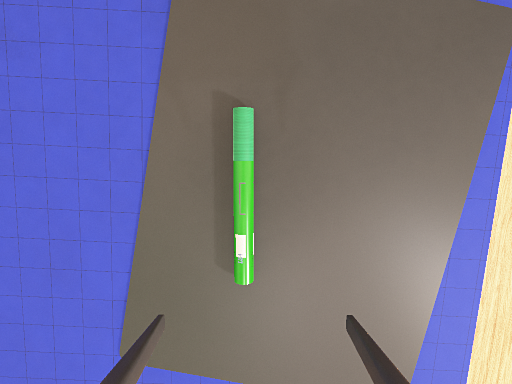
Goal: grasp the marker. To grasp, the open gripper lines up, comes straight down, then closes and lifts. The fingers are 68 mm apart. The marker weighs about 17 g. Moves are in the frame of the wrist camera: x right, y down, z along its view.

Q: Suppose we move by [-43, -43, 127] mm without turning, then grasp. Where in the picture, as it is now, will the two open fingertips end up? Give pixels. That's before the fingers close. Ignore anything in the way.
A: [161, 198] and [244, 198]

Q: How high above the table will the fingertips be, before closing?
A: 5 mm

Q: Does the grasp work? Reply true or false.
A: false
